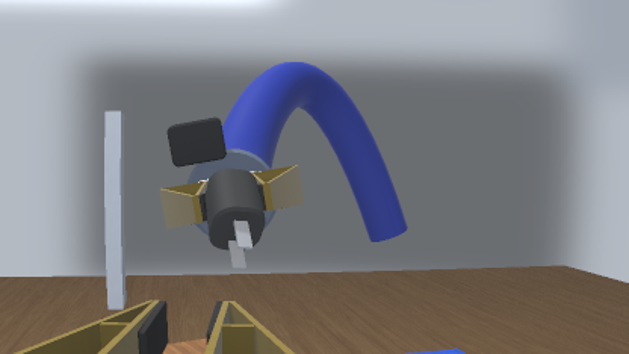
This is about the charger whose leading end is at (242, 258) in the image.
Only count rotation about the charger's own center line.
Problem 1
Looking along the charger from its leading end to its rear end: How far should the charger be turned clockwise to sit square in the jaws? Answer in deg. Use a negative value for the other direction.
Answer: -19.0
